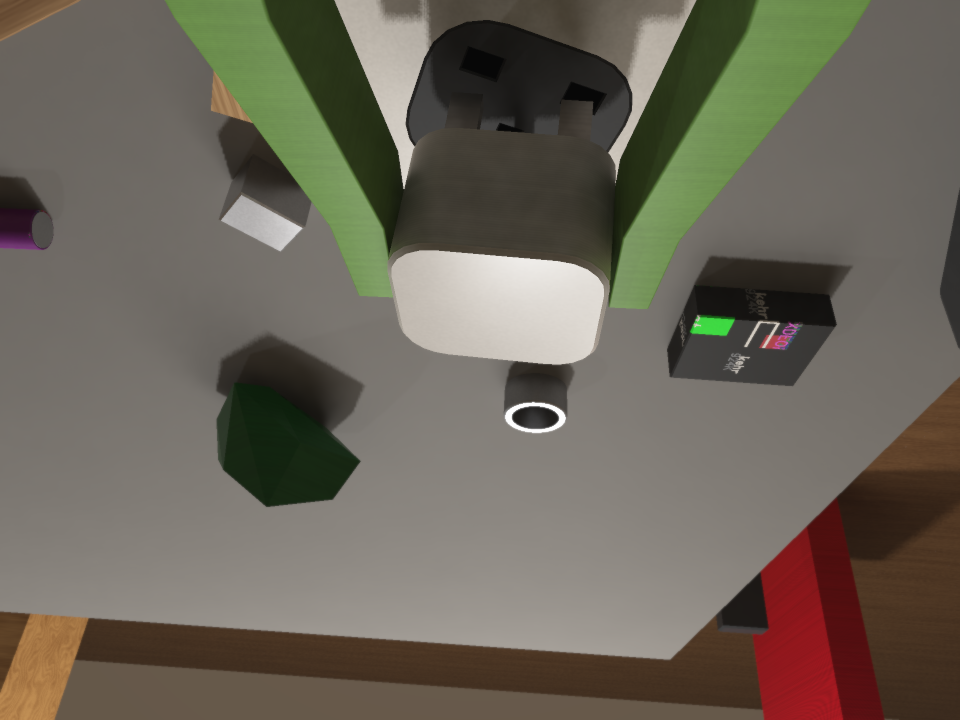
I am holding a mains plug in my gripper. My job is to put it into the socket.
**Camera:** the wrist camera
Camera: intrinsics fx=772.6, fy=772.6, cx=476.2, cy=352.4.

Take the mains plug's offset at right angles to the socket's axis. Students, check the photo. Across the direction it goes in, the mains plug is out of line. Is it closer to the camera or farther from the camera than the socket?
Farther

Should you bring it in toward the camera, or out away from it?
In toward the camera

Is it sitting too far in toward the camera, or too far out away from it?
Too far out away from it

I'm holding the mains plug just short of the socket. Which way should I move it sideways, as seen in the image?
Left.

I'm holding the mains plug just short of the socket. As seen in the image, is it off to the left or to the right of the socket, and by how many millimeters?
To the right, 1 mm

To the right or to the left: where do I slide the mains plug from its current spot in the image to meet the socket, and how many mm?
To the left, 1 mm

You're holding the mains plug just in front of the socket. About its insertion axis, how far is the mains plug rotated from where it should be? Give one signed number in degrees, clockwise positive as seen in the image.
-20°

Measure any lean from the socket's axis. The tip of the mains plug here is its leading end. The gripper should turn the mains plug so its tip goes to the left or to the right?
So the tip goes to the left.

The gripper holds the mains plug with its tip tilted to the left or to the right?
The tip is tilted to the right.

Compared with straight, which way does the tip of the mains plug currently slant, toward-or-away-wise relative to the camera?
Toward the camera
